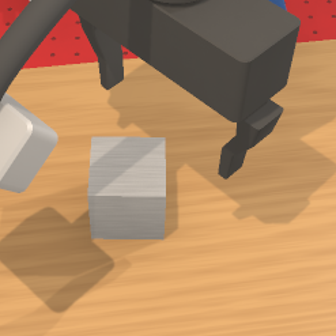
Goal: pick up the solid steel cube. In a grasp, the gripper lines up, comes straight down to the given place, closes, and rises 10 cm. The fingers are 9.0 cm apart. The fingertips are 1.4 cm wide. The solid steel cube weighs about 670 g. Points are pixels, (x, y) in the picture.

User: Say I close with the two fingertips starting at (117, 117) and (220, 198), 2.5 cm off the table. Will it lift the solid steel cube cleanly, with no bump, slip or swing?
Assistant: No
